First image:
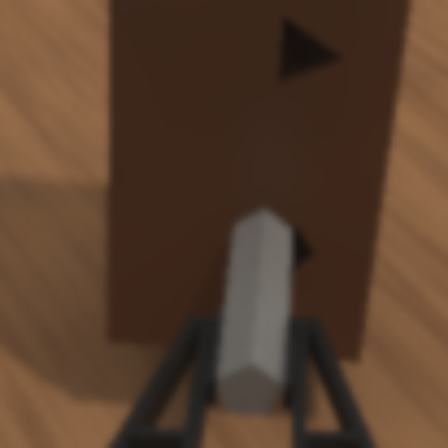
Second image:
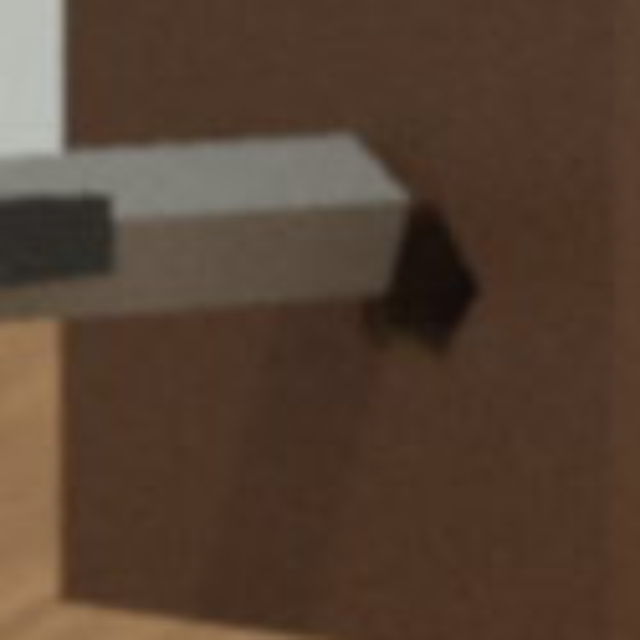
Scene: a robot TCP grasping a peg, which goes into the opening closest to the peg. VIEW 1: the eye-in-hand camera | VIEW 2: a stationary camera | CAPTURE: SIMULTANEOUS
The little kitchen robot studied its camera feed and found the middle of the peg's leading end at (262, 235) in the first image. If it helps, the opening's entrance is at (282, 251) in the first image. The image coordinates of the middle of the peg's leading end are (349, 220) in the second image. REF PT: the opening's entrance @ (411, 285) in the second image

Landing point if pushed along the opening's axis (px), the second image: (367, 219)
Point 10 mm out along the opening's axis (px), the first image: (280, 285)
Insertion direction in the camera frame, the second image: [0.72, -0.03, 0.70]
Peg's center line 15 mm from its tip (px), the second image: (158, 234)
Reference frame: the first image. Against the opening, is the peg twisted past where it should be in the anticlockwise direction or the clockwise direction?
anticlockwise
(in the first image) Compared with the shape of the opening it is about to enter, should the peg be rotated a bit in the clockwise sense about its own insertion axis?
Yes
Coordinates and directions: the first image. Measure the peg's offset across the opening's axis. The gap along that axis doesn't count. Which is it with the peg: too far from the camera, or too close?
Too close to the camera, 3.5 mm.
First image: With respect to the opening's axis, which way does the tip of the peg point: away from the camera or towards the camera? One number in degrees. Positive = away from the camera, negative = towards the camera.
0.5
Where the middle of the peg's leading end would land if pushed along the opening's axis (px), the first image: (263, 230)
